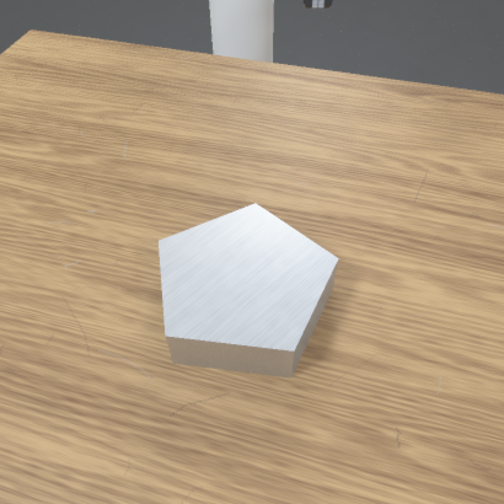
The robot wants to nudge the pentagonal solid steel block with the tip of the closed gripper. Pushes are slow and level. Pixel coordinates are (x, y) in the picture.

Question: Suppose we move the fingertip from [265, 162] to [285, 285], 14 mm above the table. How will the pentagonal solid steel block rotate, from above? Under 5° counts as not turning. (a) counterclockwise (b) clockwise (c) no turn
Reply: b
